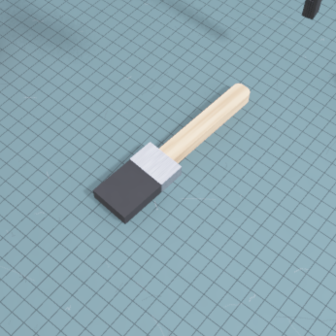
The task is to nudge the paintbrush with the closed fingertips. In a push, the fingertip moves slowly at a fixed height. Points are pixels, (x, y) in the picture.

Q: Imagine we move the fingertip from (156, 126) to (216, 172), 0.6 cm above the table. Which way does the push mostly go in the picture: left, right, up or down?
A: right

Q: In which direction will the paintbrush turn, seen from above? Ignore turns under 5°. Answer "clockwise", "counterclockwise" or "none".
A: clockwise
